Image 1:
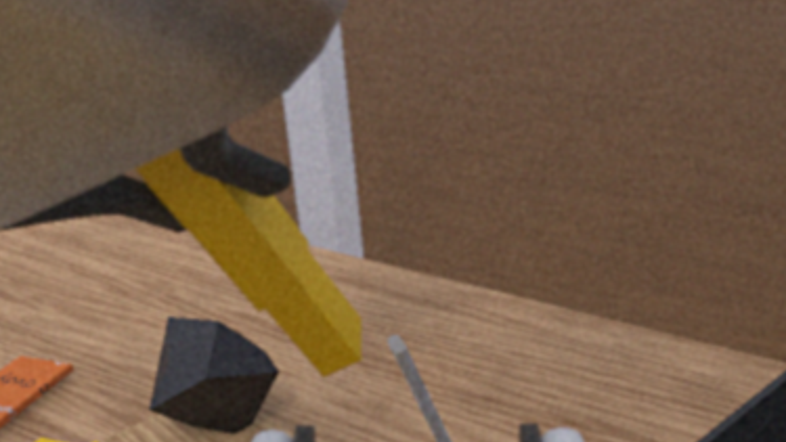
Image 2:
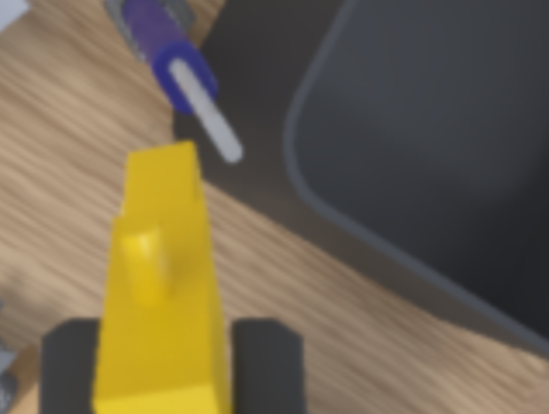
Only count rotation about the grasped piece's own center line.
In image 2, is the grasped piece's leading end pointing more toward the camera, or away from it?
Away

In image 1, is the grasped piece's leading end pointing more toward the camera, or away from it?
Away

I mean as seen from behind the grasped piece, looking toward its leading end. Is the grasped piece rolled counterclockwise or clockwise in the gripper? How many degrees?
Counterclockwise, 11 degrees
